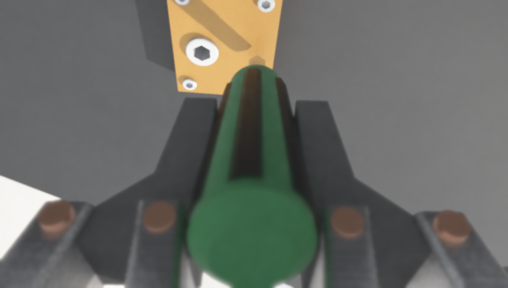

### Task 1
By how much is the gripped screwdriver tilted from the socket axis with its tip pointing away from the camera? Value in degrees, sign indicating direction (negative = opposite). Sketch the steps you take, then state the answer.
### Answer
If it were straight, the gripped screwdriver would be seen about 38° from end-on
It's seen about 13° from end-on
Its tail end leans 38 - 13 = 25° nearer to the camera, so its tip points further from the camera
Answer: +25

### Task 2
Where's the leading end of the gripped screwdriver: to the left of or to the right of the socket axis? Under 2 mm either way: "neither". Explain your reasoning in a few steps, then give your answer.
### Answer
Tip at (257, 64), socket at (201, 53)
Gap along the axis ≈ 2.4 mm
Pushed straight in, it lands at (257, 60)
Its miss has a component of 55.8 px to the right
Scale that way ≈ 2.59 px/mm
Offset = 55.8 / 2.59 = 21.5 mm
Answer: Right

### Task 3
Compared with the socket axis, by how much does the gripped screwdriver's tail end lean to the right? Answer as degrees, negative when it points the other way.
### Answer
-3

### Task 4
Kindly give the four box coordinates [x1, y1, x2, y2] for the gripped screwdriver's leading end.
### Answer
[250, 56, 264, 71]

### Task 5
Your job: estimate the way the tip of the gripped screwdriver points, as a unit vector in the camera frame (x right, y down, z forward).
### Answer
[0.02, -0.42, 0.91]

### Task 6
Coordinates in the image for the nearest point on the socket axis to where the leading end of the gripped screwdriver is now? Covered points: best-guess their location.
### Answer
(201, 57)

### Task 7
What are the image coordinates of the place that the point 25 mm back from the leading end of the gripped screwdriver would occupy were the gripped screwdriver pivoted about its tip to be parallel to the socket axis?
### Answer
(255, 110)

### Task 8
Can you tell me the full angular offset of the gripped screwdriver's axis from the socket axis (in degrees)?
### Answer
25°
